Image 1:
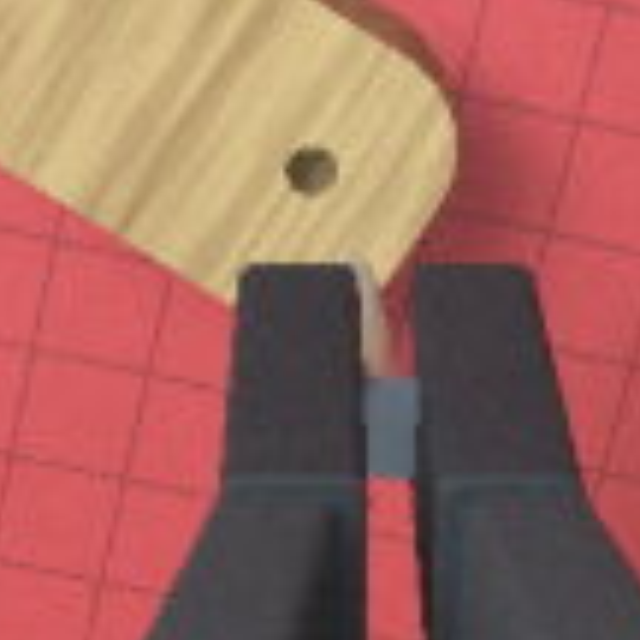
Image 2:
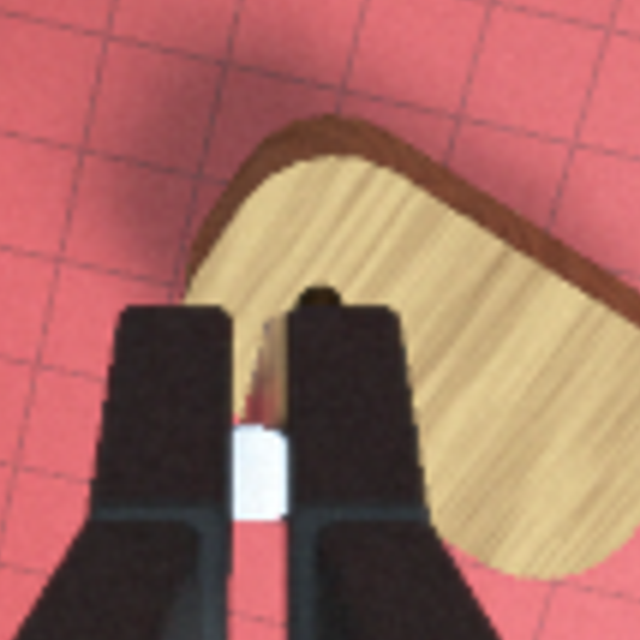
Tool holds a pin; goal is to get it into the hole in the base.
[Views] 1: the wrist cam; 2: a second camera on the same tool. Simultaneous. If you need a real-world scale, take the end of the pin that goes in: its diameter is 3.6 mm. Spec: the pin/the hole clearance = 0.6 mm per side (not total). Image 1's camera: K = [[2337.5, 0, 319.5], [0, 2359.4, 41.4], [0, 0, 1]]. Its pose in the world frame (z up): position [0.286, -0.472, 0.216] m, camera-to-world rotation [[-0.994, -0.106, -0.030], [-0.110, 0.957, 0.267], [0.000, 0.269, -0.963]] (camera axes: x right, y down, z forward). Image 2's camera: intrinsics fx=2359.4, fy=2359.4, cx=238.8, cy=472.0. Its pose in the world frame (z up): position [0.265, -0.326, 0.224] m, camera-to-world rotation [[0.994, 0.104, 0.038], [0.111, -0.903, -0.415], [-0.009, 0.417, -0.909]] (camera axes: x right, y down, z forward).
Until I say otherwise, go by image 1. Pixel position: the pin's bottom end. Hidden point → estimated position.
[347, 254]
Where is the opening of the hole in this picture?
[311, 171]
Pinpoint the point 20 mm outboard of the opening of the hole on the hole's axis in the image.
[311, 249]
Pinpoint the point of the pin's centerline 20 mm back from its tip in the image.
[372, 345]
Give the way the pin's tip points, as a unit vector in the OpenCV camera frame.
[-0.09, -0.27, 0.96]
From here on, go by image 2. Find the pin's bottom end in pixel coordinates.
[287, 311]
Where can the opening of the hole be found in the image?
[319, 308]
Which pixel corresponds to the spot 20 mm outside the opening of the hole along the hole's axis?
[324, 389]
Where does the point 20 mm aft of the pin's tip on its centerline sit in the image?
[268, 397]
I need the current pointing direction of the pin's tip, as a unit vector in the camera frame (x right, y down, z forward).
[0.10, -0.42, 0.90]
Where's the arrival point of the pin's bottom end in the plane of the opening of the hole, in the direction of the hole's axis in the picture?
[286, 269]
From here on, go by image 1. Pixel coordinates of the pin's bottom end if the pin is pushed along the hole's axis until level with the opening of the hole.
[345, 211]
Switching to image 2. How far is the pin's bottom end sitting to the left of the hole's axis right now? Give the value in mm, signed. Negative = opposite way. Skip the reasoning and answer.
3
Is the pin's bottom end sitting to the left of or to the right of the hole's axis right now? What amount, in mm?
3 mm left
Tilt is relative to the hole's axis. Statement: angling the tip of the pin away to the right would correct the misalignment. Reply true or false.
false
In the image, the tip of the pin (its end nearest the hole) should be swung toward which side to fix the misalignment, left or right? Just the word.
left
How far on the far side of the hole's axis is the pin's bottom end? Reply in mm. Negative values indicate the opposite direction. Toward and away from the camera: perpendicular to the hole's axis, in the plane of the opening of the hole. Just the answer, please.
-4
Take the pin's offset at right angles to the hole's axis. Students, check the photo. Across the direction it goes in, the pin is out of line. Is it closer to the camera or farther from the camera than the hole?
Closer
